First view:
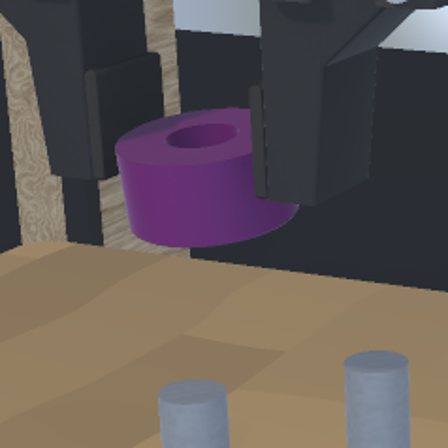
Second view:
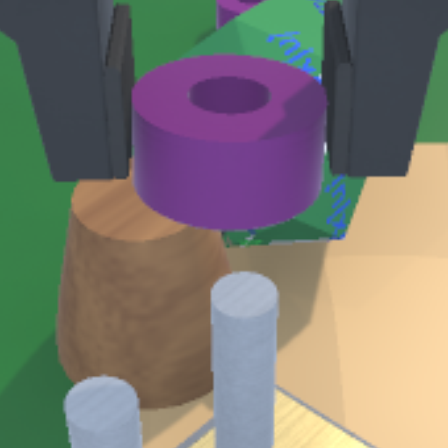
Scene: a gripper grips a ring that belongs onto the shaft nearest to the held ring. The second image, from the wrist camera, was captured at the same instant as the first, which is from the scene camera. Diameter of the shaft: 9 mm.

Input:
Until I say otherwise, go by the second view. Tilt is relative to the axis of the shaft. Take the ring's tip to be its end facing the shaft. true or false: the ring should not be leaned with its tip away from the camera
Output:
false
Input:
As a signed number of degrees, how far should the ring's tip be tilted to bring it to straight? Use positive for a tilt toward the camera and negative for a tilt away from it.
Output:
-7°
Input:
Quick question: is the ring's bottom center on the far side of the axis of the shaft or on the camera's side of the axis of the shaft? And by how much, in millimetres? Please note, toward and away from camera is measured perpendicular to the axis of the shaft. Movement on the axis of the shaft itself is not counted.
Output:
camera's side, 5.1 mm
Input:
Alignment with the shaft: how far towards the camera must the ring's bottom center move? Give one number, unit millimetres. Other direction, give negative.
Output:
-5.1
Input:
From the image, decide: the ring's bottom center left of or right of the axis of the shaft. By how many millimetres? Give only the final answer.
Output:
left, 1.9 mm
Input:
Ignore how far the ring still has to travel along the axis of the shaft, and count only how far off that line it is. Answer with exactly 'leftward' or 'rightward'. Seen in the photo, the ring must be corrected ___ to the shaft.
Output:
rightward
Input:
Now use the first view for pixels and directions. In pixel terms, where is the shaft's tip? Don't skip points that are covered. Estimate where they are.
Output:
(192, 391)
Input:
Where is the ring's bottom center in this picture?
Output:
(215, 215)
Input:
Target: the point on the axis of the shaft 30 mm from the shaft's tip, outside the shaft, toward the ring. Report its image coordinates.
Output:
(177, 173)
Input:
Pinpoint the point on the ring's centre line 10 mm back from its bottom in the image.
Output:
(203, 143)
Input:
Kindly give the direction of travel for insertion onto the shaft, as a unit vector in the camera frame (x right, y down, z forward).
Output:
[-0.01, 0.94, 0.34]
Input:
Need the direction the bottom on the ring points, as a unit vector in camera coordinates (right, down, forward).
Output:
[0.07, 0.90, 0.43]
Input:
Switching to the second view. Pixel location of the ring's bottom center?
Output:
(227, 180)
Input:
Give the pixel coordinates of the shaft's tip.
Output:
(244, 294)
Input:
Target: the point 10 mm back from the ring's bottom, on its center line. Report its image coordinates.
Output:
(229, 103)
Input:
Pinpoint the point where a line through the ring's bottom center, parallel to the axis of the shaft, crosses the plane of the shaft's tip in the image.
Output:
(229, 321)
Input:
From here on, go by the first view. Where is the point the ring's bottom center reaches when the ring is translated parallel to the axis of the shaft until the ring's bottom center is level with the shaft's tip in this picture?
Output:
(225, 380)
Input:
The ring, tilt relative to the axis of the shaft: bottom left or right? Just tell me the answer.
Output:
right
